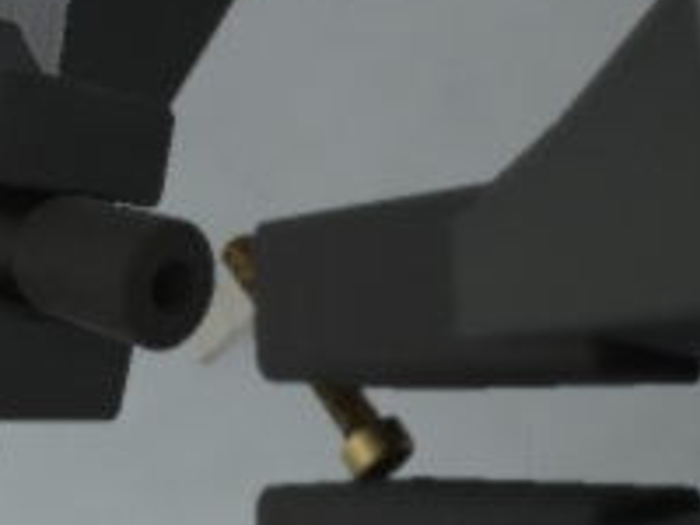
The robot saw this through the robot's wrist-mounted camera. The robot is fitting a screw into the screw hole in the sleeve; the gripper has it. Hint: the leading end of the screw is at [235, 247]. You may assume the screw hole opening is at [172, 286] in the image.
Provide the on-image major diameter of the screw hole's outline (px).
60
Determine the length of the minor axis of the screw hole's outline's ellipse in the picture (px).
40
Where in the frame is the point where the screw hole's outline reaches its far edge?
[192, 291]
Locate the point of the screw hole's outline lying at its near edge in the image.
[152, 281]
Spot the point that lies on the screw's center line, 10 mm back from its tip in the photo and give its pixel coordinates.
[311, 352]
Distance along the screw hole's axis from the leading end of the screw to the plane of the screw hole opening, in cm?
0.54 cm
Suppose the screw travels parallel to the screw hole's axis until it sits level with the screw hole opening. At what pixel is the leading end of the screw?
[183, 234]
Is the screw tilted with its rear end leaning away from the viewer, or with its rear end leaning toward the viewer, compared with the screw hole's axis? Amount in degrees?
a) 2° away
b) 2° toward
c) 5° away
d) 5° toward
c
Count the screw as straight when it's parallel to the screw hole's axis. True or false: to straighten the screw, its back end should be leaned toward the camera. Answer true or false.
true
